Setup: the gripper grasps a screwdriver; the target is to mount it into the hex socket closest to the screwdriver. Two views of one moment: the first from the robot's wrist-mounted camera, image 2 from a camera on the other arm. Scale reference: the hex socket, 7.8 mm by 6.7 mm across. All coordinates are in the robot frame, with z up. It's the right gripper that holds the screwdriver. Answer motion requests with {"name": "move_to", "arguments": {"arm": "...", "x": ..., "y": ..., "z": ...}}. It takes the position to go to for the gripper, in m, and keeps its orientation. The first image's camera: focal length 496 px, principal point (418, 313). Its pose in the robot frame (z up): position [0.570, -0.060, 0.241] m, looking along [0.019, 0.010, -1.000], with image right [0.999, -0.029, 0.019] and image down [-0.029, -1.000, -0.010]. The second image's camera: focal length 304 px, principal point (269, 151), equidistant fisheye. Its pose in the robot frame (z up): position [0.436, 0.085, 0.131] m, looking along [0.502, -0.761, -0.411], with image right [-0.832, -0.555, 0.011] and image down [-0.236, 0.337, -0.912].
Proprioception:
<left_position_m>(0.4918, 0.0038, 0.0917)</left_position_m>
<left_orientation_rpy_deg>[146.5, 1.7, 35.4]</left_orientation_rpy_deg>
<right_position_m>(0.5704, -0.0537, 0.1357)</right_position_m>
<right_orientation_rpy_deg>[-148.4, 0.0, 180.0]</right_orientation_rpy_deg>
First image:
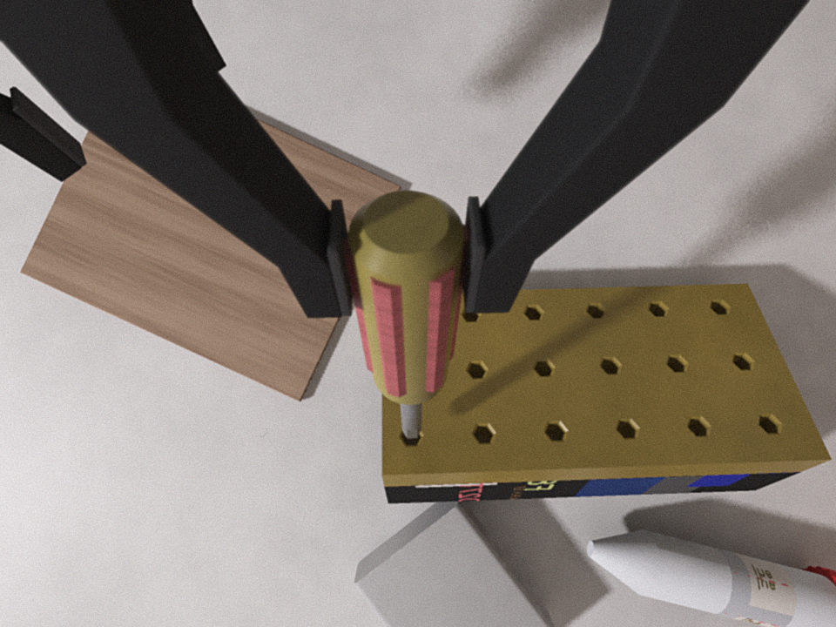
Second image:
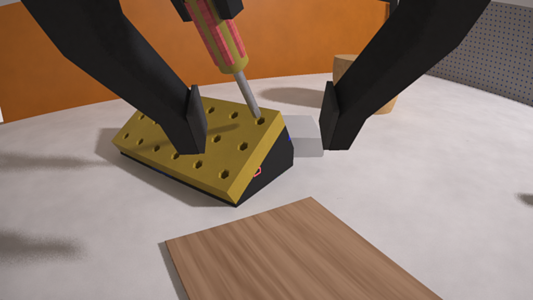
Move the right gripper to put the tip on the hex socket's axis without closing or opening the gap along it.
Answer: {"name": "move_to", "arguments": {"arm": "right", "x": 0.5701, "y": -0.0537, "z": 0.1357}}
